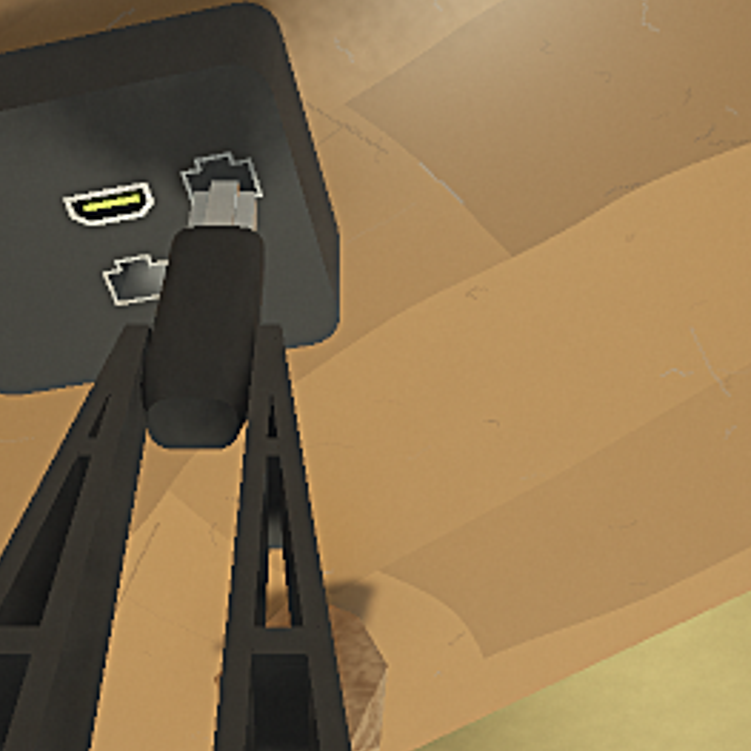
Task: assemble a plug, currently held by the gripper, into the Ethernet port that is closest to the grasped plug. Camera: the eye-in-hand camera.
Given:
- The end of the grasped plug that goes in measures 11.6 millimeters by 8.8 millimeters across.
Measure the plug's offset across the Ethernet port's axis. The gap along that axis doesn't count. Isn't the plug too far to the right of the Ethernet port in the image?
Yes

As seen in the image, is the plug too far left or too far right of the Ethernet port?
Too far right

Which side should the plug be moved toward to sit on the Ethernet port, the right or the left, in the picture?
left

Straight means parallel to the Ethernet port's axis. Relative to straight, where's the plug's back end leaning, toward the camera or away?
It's leaning toward the camera.

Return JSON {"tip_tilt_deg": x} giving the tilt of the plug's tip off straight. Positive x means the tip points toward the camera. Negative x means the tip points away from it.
{"tip_tilt_deg": -2}

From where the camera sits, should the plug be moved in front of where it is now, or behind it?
in front

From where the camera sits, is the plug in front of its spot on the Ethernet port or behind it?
behind

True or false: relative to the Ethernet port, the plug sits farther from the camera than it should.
True

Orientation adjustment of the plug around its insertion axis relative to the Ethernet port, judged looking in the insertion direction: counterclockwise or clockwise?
counterclockwise

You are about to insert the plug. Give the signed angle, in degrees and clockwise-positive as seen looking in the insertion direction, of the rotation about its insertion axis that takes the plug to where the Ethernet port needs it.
-14°
